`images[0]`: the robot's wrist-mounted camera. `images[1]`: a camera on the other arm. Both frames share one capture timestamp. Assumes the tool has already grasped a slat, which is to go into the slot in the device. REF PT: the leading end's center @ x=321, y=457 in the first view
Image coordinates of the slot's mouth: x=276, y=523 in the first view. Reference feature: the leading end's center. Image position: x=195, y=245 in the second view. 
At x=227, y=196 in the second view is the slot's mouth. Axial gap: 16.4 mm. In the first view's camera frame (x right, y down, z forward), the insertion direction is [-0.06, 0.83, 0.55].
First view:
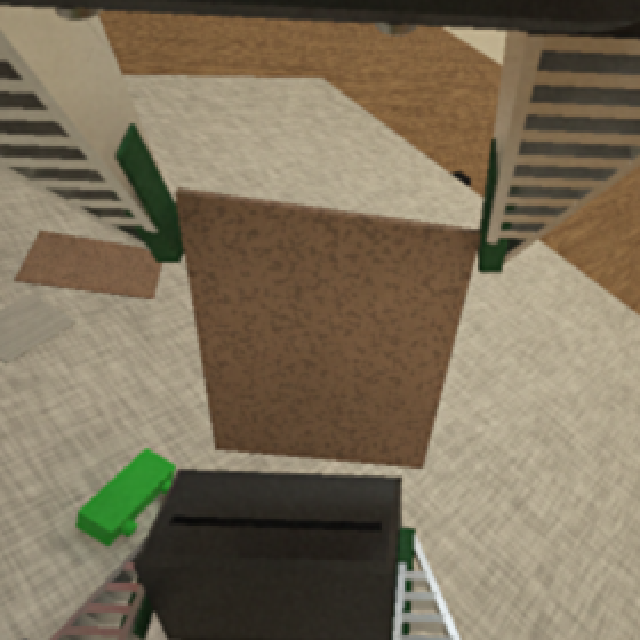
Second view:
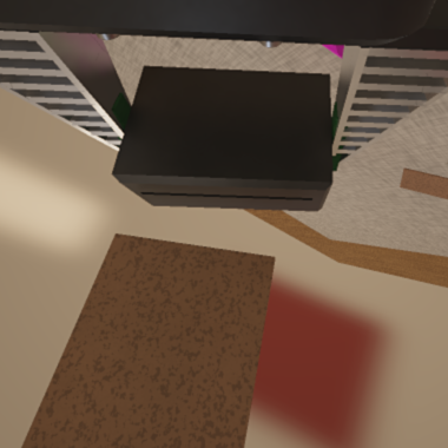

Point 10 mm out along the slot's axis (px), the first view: x=272, y=504
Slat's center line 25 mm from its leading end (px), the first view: x=323, y=408
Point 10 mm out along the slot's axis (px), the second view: x=223, y=222
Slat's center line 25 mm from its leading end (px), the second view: x=173, y=317
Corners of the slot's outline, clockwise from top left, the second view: x=139, y=191, x=312, y=198, x=312, y=200, x=142, y=194
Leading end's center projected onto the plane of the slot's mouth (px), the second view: x=201, y=204
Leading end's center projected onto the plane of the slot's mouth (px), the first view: x=325, y=489

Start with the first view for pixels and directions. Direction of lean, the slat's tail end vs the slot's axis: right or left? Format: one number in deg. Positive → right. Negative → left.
4

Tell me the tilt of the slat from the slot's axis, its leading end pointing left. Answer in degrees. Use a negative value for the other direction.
4

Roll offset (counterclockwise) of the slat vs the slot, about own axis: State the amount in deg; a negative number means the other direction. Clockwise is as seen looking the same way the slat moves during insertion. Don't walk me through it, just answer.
1

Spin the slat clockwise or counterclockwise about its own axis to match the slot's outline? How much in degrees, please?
1 degree clockwise

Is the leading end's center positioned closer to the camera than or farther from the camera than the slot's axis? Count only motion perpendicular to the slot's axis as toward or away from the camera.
Farther

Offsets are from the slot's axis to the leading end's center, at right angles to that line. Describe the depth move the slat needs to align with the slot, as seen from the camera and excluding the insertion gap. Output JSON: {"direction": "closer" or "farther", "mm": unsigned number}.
{"direction": "closer", "mm": 7.1}

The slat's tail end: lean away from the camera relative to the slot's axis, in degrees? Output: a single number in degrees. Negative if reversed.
-7
